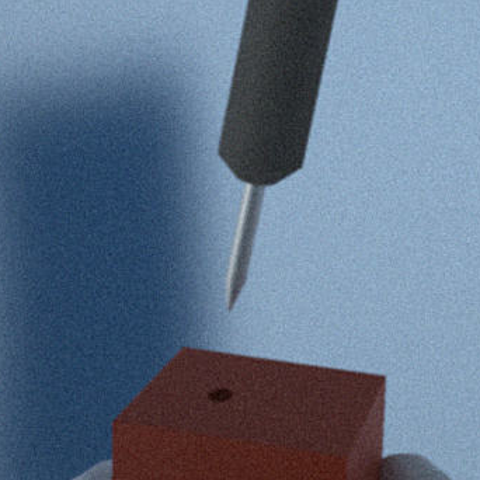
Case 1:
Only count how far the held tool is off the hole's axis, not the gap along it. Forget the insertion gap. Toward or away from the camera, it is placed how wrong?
Too much toward the camera
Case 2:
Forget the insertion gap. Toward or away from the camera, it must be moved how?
Away from the camera
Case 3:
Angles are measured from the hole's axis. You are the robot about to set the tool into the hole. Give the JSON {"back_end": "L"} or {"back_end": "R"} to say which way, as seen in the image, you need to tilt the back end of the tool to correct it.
{"back_end": "L"}
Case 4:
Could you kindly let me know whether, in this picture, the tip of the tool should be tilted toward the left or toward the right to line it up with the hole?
The tip should be tilted toward the right.
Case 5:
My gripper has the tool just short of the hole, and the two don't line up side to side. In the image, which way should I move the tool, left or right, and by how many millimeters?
Left, 1 mm
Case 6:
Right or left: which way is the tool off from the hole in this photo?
It's off to the right.
